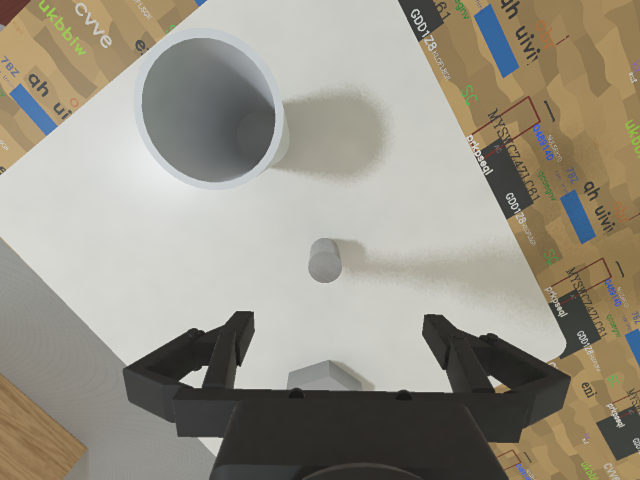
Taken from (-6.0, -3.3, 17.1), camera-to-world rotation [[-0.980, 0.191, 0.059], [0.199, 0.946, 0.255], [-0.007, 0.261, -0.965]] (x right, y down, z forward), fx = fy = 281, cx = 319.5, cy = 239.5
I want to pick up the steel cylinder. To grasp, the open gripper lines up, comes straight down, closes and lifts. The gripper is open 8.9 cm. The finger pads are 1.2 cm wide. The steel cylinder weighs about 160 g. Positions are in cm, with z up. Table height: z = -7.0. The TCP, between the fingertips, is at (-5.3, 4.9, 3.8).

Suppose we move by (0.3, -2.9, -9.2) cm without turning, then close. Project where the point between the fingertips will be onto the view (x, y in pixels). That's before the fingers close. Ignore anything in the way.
(322, 231)

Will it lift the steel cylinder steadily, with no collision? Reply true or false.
false
